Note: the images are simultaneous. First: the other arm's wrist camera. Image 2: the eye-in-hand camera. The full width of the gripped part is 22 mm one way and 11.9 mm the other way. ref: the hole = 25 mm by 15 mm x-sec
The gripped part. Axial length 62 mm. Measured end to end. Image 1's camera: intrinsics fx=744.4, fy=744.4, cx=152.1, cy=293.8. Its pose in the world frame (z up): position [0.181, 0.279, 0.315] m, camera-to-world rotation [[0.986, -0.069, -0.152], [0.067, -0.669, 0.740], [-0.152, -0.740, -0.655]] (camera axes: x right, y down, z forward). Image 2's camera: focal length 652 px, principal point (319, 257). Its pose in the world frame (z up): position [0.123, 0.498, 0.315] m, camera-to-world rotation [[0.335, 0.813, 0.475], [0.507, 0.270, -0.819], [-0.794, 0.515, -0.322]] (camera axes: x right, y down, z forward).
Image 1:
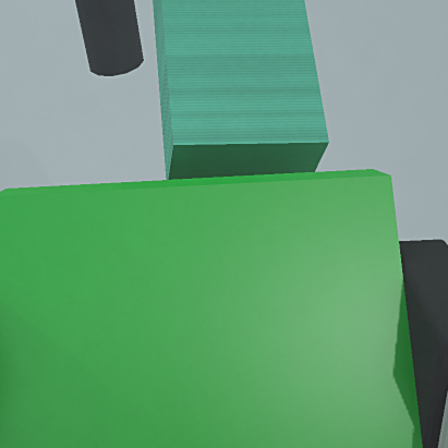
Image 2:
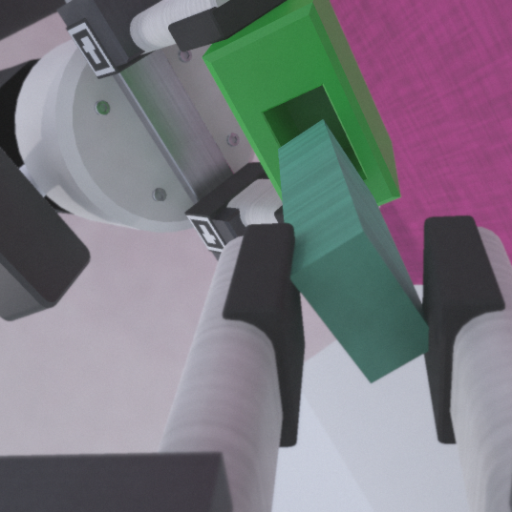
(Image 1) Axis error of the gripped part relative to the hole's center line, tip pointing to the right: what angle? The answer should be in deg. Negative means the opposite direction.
3

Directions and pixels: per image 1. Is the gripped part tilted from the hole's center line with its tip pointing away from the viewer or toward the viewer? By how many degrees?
Toward, 8°

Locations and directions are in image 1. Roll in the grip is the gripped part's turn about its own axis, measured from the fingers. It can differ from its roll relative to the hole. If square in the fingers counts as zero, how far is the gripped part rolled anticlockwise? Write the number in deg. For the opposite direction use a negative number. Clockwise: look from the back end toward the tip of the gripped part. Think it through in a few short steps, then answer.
Across its tip, its midline runs from (169, 168) to (318, 165)
Square in the fingers, that would run from (176, 186) to (318, 144)
So it's rolled about 29° anticlockwise
=> 29

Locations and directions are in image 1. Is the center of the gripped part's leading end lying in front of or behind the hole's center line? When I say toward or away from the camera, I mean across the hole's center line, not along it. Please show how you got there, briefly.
Image 1: tip at (244, 166), hole at (216, 211)
Image 2: tip at (327, 173), hole at (316, 147)
Let g be the gap along the axis, d the offset away from image 1's camera, and s the offset to the right in image 1
s ≈ 4.4 mm
In image 1 it looks 6.2 mm out along the axis: 0.94 g - 0.34 d + 0.01 s = 6.2
In image 2 it looks 3.1 mm across the axis (right is positive): 0.89 d + 0.46 s = 3.1
Solving: g = 7.0 mm, d = 1.2 mm
=> Behind

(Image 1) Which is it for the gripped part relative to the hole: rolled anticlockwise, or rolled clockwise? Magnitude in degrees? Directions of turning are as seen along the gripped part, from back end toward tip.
Anticlockwise, 7°

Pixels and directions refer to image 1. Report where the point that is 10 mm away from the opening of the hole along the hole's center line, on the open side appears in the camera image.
(213, 146)

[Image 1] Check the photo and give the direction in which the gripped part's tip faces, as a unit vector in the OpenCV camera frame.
[0.06, 0.92, -0.38]

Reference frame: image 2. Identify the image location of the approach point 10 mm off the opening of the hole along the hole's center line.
(314, 163)

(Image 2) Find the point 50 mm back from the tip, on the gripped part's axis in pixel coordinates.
(355, 272)

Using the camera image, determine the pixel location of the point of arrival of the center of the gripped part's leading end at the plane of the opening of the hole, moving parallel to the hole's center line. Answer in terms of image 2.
(327, 161)

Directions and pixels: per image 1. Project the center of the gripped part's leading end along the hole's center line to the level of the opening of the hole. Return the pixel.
(247, 211)

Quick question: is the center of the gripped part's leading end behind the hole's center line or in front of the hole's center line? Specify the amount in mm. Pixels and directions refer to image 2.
Behind, 3.4 mm

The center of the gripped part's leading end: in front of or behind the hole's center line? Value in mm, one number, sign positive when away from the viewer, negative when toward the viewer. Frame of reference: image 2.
3.4
